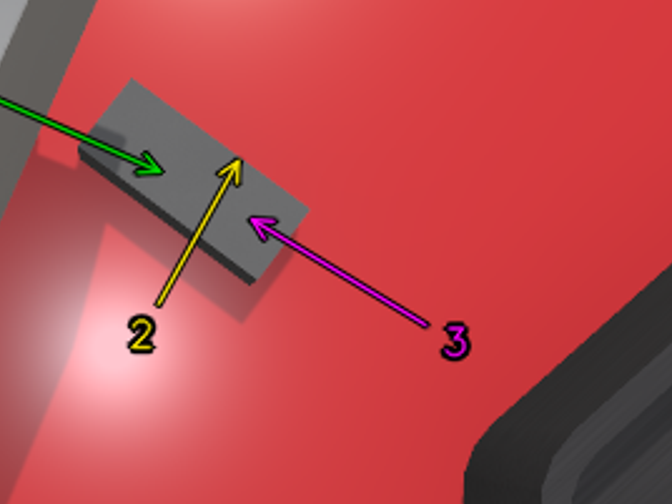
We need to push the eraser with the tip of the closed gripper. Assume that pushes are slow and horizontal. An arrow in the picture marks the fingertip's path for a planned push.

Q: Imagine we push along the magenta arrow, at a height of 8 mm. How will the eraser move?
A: It slides along with almost no turn.

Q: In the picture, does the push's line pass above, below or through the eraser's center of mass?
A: Through it

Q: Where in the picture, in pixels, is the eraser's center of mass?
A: (191, 183)

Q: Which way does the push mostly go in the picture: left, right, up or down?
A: left

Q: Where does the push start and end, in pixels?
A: From (426, 325) to (252, 219)
